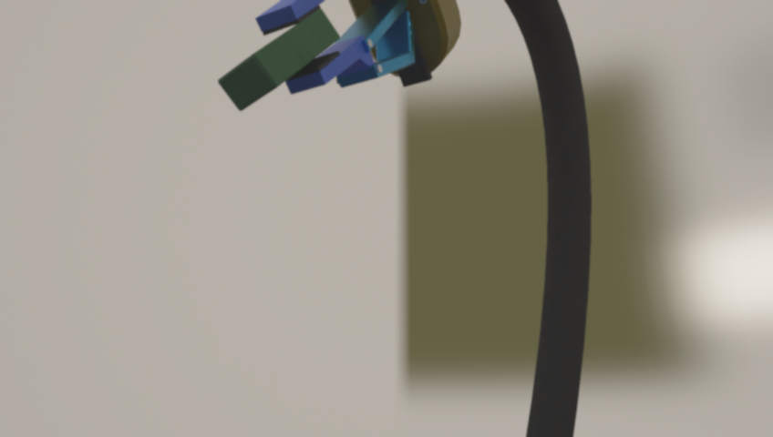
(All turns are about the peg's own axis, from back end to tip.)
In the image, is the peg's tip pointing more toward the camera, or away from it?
toward
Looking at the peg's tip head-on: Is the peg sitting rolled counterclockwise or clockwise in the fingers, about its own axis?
counterclockwise
